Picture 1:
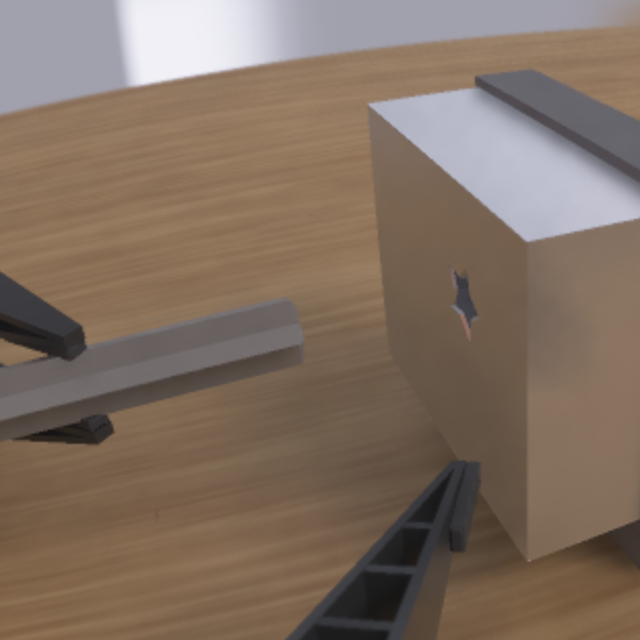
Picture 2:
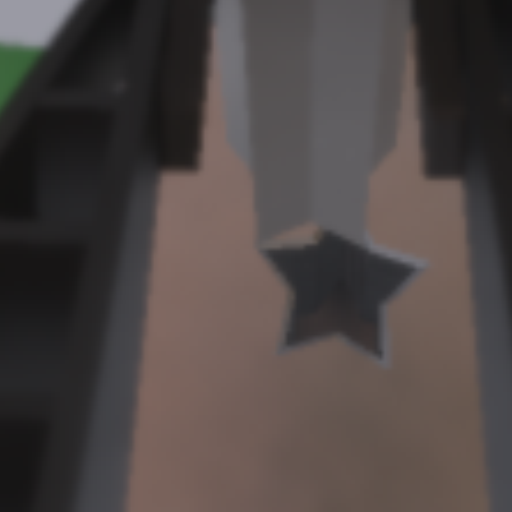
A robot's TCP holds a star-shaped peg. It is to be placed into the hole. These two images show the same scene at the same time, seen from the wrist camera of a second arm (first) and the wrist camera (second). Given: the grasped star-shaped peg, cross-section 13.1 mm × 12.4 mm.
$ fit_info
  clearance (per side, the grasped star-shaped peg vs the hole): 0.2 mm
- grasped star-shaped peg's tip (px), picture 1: [298, 327]
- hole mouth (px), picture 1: [462, 299]
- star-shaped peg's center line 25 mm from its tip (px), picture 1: [166, 359]
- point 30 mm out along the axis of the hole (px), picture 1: [313, 336]
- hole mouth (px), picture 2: [339, 282]
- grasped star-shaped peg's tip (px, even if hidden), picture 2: [311, 175]
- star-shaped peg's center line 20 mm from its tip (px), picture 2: [311, 92]
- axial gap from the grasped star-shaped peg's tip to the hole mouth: 3.3 cm
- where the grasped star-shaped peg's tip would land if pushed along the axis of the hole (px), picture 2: [310, 280]
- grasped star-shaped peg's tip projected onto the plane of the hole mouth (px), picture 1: [462, 287]
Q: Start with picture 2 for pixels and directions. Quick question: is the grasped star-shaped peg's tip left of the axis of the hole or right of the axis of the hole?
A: left
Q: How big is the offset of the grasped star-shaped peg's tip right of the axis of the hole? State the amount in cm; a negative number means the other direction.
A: -0.3
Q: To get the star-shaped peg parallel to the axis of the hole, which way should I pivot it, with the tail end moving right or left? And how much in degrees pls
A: 0 deg
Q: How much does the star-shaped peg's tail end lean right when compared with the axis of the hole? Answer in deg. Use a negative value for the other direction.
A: 0
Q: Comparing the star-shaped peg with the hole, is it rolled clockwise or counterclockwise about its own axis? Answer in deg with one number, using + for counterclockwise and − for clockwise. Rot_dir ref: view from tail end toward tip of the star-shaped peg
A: 5
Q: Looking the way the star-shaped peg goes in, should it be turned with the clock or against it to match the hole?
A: With it
